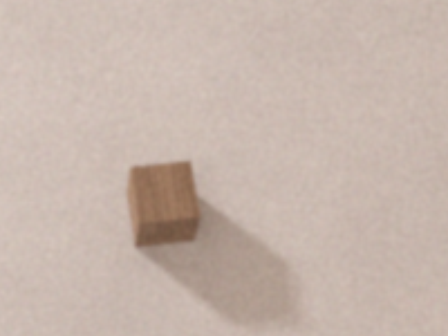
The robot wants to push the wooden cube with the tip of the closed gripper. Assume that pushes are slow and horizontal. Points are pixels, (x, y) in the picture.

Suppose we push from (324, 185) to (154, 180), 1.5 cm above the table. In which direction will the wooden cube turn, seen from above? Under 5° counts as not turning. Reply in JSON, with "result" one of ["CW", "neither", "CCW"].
{"result": "CCW"}
